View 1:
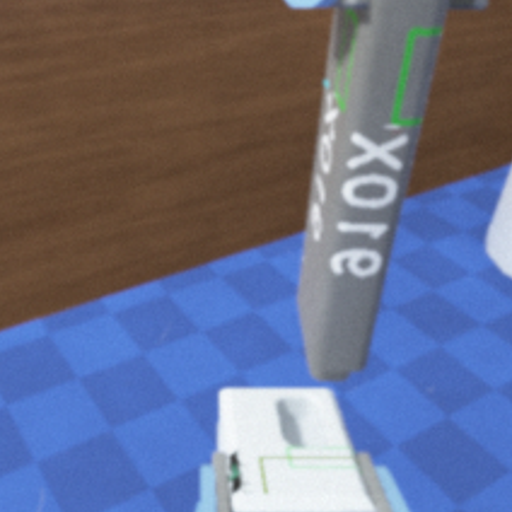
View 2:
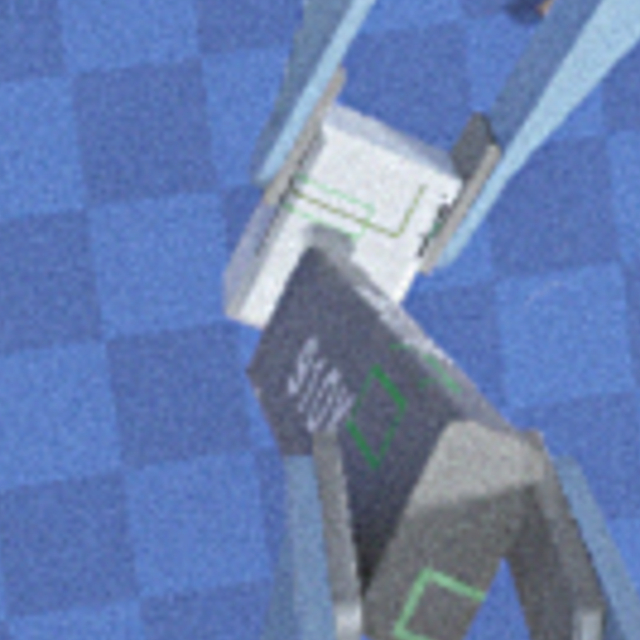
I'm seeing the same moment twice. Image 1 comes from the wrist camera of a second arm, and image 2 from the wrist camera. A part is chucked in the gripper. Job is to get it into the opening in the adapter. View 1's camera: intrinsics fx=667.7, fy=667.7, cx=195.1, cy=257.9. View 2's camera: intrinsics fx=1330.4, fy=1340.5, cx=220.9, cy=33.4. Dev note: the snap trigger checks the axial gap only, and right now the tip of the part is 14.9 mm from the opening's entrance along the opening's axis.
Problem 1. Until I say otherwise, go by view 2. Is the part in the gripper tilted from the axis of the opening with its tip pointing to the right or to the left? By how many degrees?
Left, 8 degrees
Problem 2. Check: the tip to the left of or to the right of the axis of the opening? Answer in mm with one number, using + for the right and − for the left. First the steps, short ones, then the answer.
Tip at (297, 312), opening at (310, 273)
Gap along the axis ≈ 14.9 mm
Pushed straight in, it lands at (290, 268)
Its miss has a component of 18.9 px to the left
Scale that way ≈ 6.44 px/mm
Offset = 18.9 / 6.44 = 2.9 mm
Answer: -2.9
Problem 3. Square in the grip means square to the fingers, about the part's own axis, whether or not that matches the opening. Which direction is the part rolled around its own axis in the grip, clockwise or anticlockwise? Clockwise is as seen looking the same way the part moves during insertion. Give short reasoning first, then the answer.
Across its tip, its midline runs from (276, 357) to (319, 268)
Square in the fingers, that would run from (297, 361) to (298, 263)
So it's rolled about 26° clockwise
Answer: Clockwise
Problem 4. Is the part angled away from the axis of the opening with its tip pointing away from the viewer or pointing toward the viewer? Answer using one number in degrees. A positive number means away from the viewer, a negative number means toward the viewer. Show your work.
Tip at (297, 312)
50 mm back along its center line: (382, 441)
If it were straight, that would be at (334, 528)
The difference has a component of 70.6 px toward the viewer
At about 8.16 px/mm, that's 70.6 / 8.16 = 8.7 mm
Its back end leans asin(8.7 / 50) = 10° that way, so its tip points away from the viewer
Answer: 10
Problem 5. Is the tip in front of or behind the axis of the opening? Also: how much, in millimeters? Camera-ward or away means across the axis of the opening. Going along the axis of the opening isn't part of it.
In front, 1.5 mm
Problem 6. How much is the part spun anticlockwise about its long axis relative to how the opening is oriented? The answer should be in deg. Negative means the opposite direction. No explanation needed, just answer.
-2
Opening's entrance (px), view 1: (302, 420)
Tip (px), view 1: (325, 354)
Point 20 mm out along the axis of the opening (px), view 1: (311, 331)
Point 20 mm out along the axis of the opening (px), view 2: (322, 335)
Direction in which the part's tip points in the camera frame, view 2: [-0.12, -0.07, 0.99]
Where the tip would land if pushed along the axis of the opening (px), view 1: (318, 418)
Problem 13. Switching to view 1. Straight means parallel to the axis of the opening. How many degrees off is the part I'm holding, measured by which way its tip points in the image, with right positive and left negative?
-2°
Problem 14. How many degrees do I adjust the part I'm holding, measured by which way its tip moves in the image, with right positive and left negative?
2°
